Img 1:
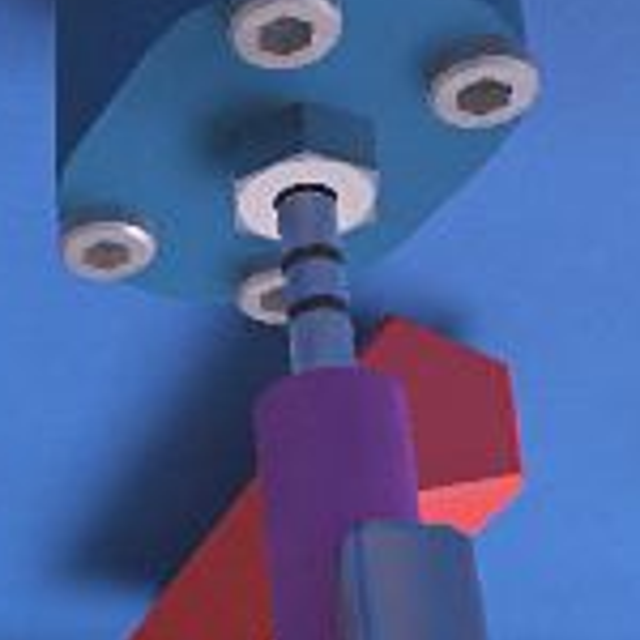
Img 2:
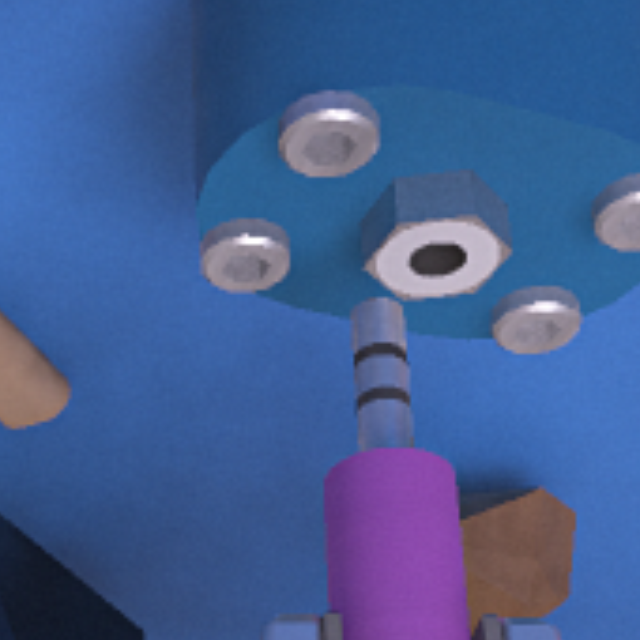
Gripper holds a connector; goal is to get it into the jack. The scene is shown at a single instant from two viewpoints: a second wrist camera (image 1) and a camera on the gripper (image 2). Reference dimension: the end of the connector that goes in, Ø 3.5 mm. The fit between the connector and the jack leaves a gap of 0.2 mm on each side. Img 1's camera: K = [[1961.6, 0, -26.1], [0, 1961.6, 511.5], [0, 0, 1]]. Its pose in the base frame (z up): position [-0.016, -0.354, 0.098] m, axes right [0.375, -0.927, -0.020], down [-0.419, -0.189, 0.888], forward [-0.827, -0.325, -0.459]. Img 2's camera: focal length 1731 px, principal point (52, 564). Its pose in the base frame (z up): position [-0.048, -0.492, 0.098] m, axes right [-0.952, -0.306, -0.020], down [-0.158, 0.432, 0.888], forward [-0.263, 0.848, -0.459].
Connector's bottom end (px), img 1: (305, 203)
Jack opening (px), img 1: (305, 201)
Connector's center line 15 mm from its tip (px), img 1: (330, 421)
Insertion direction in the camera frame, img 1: [0.02, -0.89, 0.46]
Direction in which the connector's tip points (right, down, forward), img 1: [-0.01, -0.88, 0.47]
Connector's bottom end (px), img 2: (376, 308)
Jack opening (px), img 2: (437, 259)
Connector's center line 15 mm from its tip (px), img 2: (389, 496)
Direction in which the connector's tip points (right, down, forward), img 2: [0.04, -0.87, 0.49]
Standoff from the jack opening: 3.3 mm
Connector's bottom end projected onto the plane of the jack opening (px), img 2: (373, 268)
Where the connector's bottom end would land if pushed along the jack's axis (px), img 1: (302, 158)

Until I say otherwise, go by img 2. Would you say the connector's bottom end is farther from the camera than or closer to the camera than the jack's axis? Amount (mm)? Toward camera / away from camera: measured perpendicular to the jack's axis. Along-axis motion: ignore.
0.1 mm farther

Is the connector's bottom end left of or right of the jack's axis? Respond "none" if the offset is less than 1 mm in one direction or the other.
Left

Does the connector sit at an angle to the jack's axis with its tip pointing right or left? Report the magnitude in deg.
0°

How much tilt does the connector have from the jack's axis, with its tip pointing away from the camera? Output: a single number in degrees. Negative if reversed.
2

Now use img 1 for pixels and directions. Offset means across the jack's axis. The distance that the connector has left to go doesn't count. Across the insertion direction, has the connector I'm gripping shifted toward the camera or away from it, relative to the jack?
It has shifted toward the camera.

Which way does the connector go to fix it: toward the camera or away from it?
Away from the camera, 4.3 mm.
